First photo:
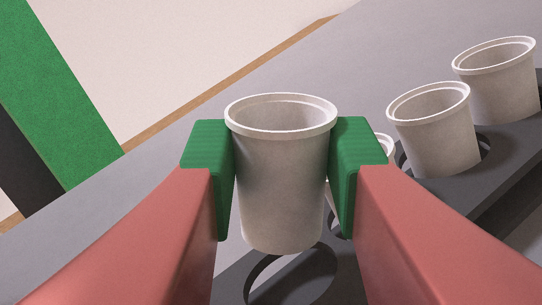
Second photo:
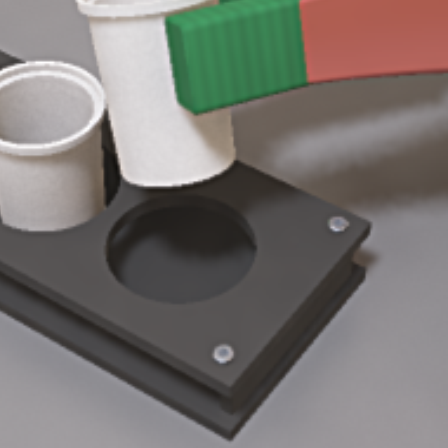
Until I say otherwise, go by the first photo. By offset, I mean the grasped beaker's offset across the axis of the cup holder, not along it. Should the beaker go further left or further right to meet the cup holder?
left
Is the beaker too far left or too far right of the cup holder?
right
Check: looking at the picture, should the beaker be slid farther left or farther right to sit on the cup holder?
Farther left
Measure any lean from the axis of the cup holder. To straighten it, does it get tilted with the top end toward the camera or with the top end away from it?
Top away
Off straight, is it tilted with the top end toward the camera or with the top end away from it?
Top toward
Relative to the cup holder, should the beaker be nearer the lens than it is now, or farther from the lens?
Farther
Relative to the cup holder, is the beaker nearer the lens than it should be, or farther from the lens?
Nearer
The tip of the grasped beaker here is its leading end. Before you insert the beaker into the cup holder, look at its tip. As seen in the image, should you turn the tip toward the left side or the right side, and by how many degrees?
The right side, 22 degrees
